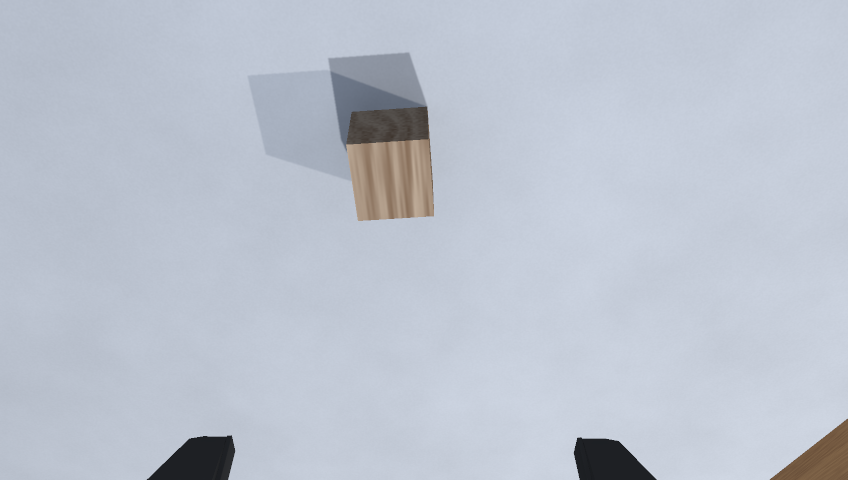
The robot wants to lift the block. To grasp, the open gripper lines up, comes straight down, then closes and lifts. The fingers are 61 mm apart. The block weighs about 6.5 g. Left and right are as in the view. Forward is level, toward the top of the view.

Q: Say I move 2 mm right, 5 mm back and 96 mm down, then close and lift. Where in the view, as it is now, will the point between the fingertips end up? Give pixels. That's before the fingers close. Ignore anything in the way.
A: [416, 185]

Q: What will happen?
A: It's held firmly, and lifts cleanly.
